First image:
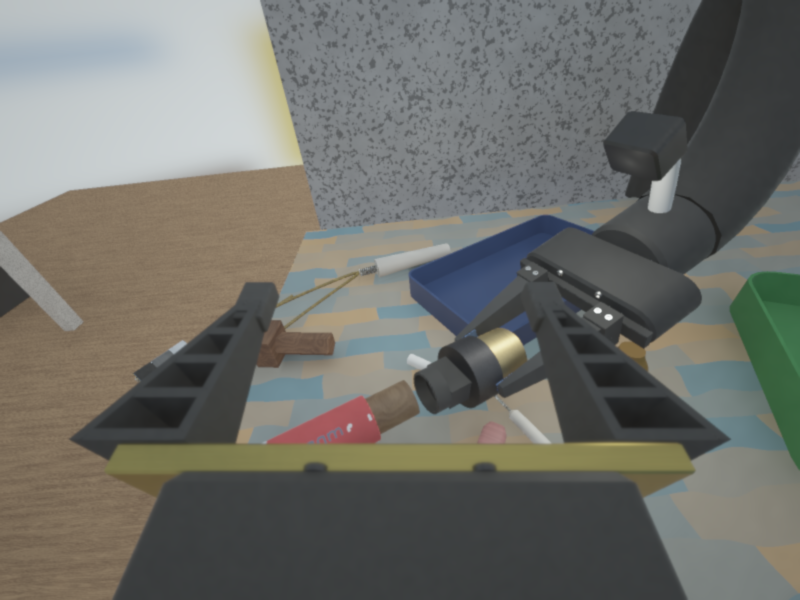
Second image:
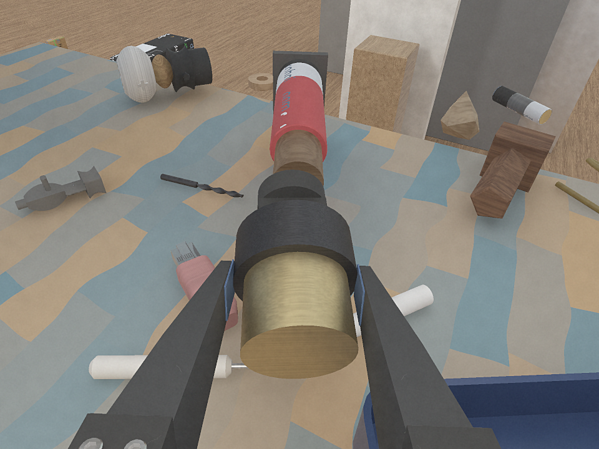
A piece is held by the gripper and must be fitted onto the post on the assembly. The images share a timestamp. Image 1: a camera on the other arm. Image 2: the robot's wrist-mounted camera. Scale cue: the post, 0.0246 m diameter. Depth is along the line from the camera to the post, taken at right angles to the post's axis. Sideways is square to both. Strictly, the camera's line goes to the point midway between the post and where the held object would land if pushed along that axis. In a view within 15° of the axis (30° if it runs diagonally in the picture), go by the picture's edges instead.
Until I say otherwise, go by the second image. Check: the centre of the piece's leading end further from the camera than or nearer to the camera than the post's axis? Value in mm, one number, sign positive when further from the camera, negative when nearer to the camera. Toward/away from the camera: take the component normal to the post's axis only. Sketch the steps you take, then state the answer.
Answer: The second image: leading end at [291, 195], post at [297, 183]
The first image: leading end at [425, 393], post at [410, 396]
Let g be the gap along the axis, d the offset away from the second image's camera, and s the offset to the right in the second image
s ≈ -2.9 mm
In the second image it looks 5.3 mm out along the axis: 0.59 g + 0.81 d + 0.01 s = 5.3
In the first image it looks 9.9 mm out along the axis: 0.97 g - 0.19 d - 0.13 s = 9.9
Solving: g = 9.7 mm, d = -0.5 mm
Answer: -0.5

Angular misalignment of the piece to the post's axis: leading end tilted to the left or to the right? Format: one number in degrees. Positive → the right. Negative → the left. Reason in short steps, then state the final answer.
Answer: Leading end at [291, 195]
50 mm back along its center line: [296, 286]
If it were straight, that would be at [288, 278]
The difference has a component of 7.8 px to the right
At about 2.71 px/mm, that's 7.8 / 2.71 = 2.9 mm
Its tail end leans asin(2.9 / 50) = 3° that way, so its leading end points to the left
Answer: -3

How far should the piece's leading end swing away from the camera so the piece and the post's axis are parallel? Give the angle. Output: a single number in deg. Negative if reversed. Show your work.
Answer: Leading end at [291, 195]
50 mm back along its center line: [296, 286]
If it were straight, that would be at [288, 278]
The difference has a component of 8.6 px further from the camera
At about 1.77 px/mm, that's 8.6 / 1.77 = 4.9 mm
Its tail end leans asin(4.9 / 50) = 6° that way, so its leading end points nearer to the camera
Answer: 6
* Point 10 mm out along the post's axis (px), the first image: [423, 390]
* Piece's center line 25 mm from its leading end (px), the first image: [454, 378]
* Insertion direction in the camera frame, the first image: [-0.88, 0.35, -0.31]
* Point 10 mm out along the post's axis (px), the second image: [297, 196]
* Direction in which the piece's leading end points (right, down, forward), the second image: [-0.04, -0.73, 0.68]
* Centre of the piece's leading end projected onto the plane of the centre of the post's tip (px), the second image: [291, 182]
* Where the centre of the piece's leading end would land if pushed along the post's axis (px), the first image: [412, 399]
